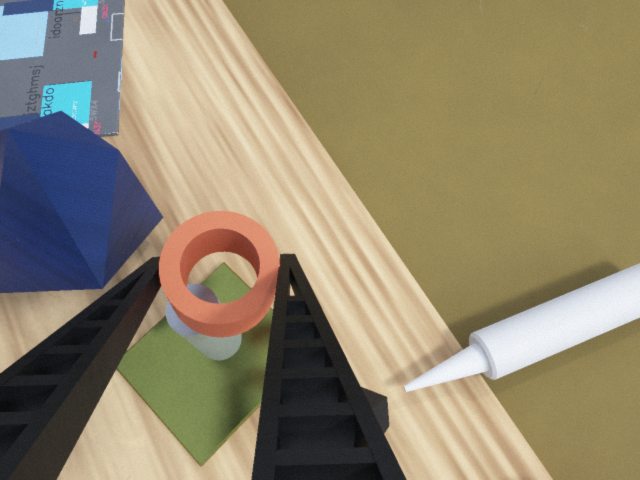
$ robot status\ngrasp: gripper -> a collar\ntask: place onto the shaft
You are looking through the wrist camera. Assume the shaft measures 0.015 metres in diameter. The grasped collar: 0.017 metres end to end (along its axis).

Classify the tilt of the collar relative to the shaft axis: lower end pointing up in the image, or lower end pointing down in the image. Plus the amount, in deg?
2 degrees up
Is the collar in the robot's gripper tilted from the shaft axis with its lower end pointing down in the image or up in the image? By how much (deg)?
2 degrees up
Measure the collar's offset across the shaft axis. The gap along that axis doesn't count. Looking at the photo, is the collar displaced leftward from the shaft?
No
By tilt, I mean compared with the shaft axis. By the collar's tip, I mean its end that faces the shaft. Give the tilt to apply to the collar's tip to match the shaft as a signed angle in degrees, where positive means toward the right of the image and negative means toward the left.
+9°
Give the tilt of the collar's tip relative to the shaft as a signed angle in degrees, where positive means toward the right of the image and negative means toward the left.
-9°
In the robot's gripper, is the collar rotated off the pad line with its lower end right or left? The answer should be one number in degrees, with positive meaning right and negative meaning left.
-7
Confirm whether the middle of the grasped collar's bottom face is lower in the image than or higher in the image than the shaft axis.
higher
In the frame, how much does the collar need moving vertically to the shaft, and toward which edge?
4.6 mm, toward the bottom edge
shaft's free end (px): (192, 309)
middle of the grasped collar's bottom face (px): (222, 284)
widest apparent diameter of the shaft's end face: 55 px
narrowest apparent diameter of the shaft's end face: 49 px
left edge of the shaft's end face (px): (165, 309)
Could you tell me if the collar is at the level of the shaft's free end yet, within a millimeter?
no
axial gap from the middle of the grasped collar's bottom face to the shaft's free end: 7.7 mm
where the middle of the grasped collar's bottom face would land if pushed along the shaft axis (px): (228, 292)
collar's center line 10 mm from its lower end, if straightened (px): (215, 272)
